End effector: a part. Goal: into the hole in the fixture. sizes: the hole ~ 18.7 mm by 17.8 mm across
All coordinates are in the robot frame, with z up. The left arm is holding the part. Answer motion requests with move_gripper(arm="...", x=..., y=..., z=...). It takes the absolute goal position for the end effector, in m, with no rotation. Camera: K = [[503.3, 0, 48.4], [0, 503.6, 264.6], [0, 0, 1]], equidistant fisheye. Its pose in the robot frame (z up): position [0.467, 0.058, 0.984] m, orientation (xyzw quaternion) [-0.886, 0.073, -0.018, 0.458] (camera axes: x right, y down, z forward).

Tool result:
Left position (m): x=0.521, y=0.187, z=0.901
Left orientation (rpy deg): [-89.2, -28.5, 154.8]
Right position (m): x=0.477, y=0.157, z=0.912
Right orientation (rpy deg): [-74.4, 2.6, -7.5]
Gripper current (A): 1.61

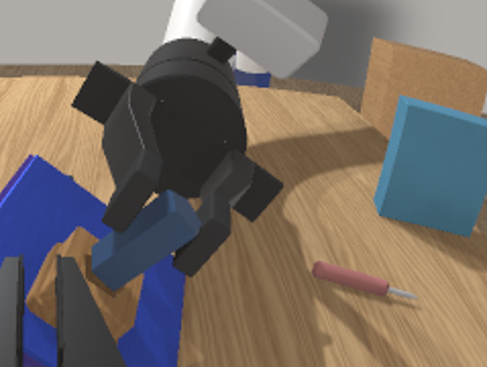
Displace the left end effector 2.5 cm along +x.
move_gripper(arm="left", x=0.546, y=0.187, z=0.901)
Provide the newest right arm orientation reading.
[-74.4, 2.6, -7.5]
